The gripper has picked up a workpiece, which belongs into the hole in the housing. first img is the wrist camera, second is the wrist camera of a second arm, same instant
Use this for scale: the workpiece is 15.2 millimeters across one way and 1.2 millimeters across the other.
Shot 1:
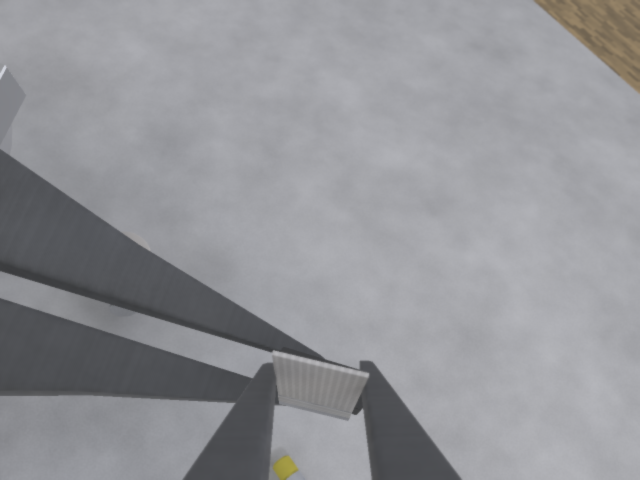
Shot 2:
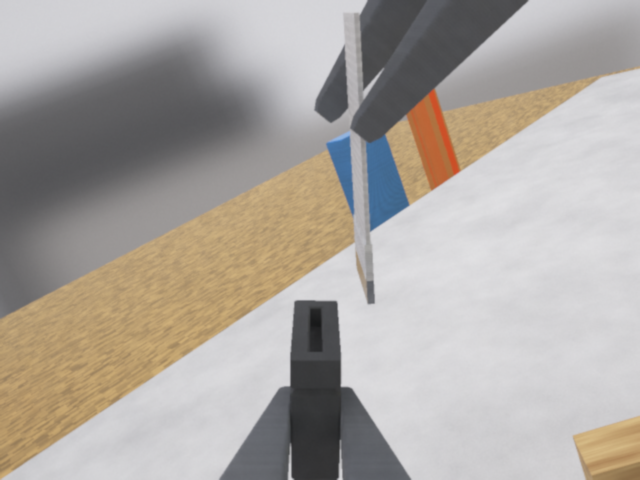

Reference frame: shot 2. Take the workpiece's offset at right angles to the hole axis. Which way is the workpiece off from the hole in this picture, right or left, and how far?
Right, 8.2 mm
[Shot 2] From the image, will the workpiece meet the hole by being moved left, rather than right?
Yes
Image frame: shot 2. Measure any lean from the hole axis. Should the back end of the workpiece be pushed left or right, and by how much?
Right, 4.5°
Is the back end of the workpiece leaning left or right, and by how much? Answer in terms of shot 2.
Left, 4.5°
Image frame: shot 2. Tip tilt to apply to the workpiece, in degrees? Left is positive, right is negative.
+4.5°
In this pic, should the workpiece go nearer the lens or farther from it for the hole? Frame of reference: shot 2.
Nearer
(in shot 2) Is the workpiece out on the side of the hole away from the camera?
Yes
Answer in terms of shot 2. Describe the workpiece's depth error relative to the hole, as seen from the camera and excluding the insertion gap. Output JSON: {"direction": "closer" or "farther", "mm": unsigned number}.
{"direction": "farther", "mm": 0.7}
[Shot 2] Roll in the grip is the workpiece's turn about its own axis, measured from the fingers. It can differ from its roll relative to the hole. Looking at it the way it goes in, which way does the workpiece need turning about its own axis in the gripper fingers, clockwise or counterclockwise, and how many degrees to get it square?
14.4° counterclockwise
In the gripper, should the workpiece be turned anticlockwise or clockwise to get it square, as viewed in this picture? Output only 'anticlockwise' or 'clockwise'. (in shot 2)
anticlockwise
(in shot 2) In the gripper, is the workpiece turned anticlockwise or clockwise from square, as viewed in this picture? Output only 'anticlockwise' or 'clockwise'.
clockwise
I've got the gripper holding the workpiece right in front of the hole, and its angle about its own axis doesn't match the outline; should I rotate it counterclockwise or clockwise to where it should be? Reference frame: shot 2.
Rotate it 3.3° clockwise.
